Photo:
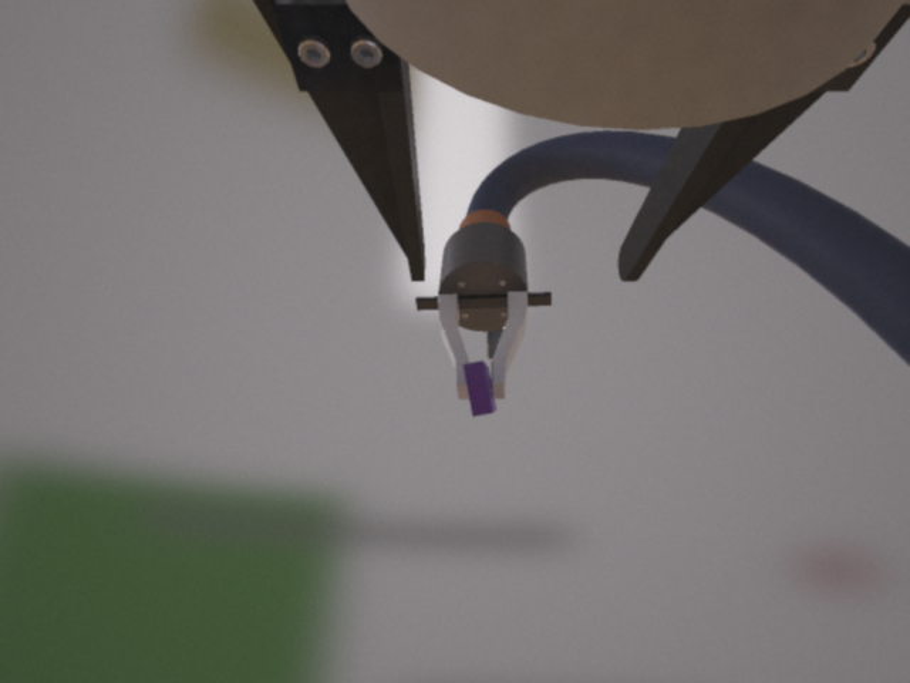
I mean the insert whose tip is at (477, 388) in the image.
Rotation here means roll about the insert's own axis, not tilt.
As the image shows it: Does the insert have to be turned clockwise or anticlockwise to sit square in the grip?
Clockwise

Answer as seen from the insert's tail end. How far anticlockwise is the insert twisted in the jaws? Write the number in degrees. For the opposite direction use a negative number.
-9

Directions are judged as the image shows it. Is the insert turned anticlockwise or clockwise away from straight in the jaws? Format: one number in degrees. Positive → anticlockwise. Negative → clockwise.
9
